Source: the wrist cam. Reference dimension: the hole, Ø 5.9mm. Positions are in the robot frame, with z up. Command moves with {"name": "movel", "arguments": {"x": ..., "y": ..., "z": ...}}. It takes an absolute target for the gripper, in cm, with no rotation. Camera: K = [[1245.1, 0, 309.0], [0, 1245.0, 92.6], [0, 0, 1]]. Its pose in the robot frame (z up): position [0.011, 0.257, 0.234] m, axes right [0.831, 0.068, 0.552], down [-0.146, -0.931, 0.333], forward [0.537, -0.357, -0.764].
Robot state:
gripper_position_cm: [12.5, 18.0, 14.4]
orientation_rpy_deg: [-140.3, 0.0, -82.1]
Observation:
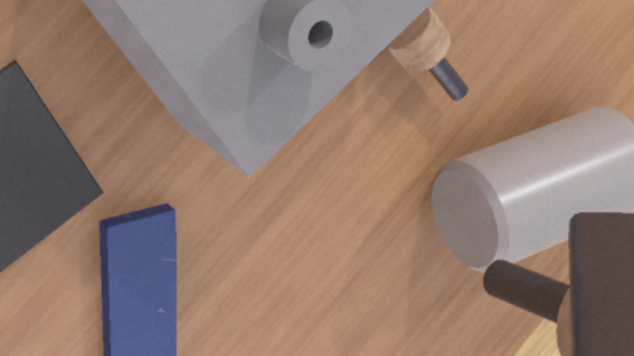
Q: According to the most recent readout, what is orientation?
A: [-140.3, 0.0, -82.1]
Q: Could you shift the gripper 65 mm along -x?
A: {"name": "movel", "arguments": {"x": 6.0, "y": 18.0, "z": 14.4}}
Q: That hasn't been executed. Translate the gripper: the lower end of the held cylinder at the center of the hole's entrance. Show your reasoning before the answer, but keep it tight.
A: Now at [12.5, 18.0, 14.4]
Move by [2.7, 0.5, -8.4]
x: 12.5 + 2.7 = 15.2
y: 18.0 + 0.5 = 18.5
z: 14.4 - 8.4 = 6.0
So: {"name": "movel", "arguments": {"x": 15.2, "y": 18.5, "z": 6.0}}
